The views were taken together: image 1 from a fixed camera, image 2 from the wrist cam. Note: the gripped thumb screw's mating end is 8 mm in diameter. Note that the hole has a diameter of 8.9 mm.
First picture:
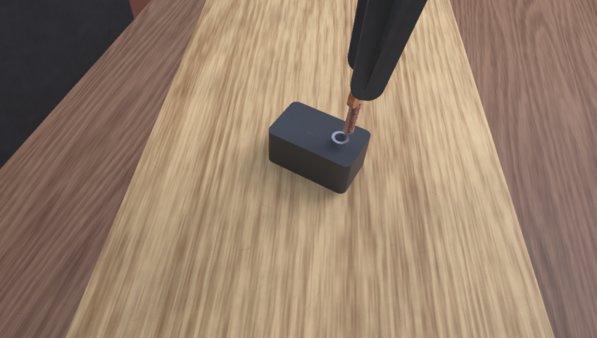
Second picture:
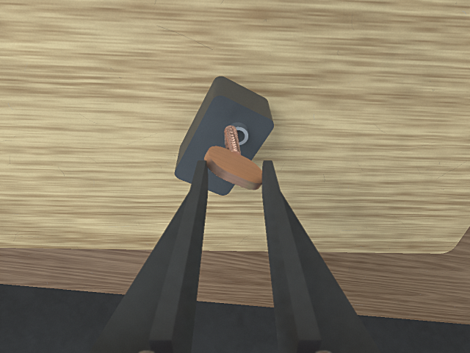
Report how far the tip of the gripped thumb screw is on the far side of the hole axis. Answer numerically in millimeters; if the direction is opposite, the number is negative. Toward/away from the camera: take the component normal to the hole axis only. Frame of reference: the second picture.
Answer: -5.7
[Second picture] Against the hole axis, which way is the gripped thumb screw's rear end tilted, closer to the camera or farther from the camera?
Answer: closer
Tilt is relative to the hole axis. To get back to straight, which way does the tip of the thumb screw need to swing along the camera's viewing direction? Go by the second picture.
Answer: Toward the camera
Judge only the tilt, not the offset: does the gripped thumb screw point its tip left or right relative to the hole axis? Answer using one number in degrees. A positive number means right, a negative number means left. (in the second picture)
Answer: -3
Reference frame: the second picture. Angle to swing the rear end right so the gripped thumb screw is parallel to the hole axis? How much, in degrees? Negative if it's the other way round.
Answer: -3
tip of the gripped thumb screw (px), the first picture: [348, 130]
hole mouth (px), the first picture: [340, 137]
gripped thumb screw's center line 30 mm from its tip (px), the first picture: [357, 100]
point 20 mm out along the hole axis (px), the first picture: [344, 117]
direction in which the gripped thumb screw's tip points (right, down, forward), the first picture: [-0.12, 0.60, 0.79]
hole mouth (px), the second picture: [237, 136]
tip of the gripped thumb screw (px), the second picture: [230, 131]
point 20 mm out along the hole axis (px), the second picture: [238, 153]
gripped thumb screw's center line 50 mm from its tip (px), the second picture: [236, 176]
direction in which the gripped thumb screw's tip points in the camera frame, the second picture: [-0.07, -0.55, 0.83]
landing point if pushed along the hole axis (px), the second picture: [230, 128]
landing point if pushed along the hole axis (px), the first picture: [347, 133]
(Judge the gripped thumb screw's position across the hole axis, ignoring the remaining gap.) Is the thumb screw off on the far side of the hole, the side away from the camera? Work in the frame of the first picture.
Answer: Yes
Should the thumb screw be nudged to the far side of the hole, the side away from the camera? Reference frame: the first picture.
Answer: No
